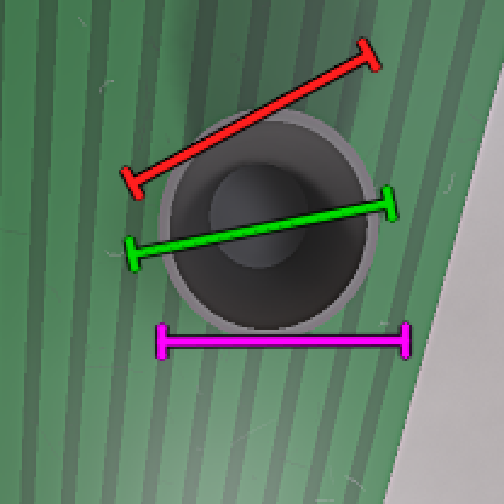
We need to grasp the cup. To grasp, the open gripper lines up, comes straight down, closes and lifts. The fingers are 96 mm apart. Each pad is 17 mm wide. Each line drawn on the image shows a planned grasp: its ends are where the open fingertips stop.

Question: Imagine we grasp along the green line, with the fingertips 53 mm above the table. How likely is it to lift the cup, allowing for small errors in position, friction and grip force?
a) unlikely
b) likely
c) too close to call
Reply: b
